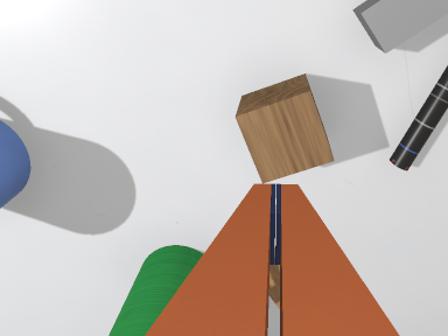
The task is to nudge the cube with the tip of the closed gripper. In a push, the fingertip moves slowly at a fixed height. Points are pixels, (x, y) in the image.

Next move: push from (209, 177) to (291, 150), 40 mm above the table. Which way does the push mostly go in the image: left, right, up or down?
right

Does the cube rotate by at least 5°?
Yes.
